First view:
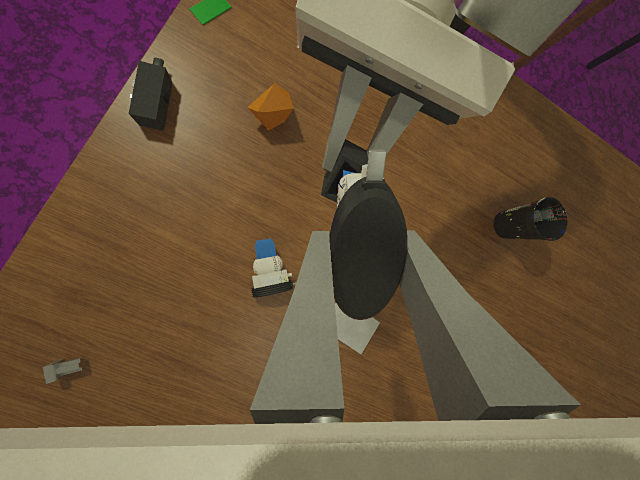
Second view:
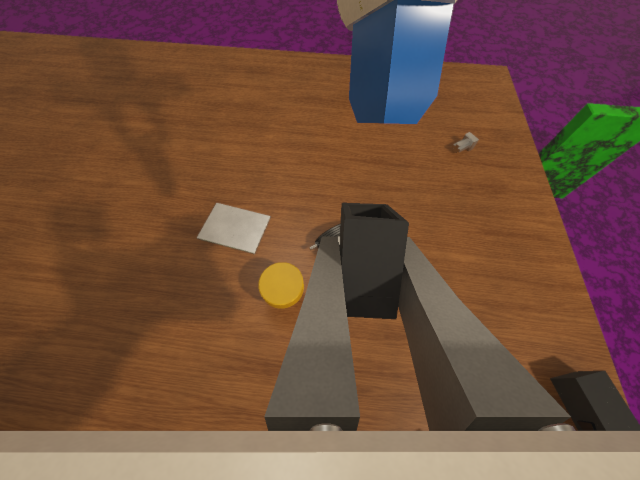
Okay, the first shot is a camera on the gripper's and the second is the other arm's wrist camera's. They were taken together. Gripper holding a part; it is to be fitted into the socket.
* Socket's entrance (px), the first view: x=344, y=182
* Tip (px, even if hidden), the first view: x=352, y=188
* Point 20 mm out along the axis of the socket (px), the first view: x=343, y=196
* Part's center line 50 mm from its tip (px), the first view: x=360, y=231
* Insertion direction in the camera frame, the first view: [0.09, -0.62, 0.78]
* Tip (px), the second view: x=382, y=123
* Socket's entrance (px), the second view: x=369, y=210
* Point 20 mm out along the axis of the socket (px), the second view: x=374, y=153
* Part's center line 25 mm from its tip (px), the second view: x=393, y=18
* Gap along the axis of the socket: 28.2 mm
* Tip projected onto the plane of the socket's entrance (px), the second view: x=374, y=216
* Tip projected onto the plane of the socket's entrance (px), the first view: x=352, y=169
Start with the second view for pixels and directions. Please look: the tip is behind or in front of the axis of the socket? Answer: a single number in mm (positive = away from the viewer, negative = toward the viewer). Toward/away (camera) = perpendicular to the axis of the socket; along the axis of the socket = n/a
-11.2
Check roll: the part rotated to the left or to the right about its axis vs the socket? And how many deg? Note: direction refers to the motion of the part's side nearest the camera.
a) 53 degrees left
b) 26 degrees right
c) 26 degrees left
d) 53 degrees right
b
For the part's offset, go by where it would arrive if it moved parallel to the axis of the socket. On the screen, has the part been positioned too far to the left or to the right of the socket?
It has been positioned too far to the right.
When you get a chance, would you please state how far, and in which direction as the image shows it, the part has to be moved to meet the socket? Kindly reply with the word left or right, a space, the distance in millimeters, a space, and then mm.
left 1.7 mm
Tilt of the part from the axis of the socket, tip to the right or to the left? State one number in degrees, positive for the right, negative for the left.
-1
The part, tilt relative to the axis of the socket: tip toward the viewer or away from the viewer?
Away
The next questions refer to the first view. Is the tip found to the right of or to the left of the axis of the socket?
Right
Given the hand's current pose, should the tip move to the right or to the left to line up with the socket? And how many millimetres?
Left, 5.4 mm
